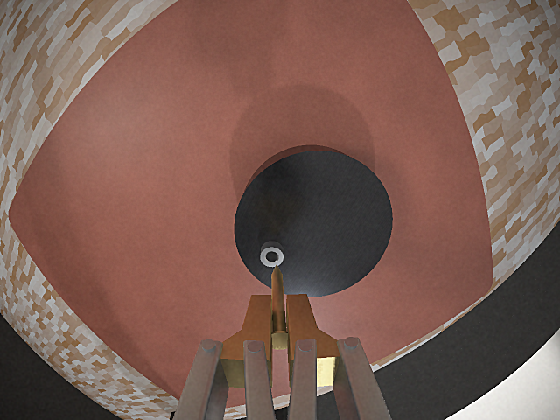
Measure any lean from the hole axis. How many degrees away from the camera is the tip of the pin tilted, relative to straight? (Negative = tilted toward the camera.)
-6°
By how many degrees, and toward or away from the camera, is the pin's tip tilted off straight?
6 degrees, toward the camera.
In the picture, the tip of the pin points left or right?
left
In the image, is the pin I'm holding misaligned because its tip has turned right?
No
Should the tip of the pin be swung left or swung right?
It should be swung right.
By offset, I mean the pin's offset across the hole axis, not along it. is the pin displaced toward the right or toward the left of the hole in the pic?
toward the right
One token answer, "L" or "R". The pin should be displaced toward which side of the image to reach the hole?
L
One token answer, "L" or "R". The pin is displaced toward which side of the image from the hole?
R
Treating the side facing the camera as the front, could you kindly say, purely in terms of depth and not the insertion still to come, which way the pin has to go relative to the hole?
Toward the back
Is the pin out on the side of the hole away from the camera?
No
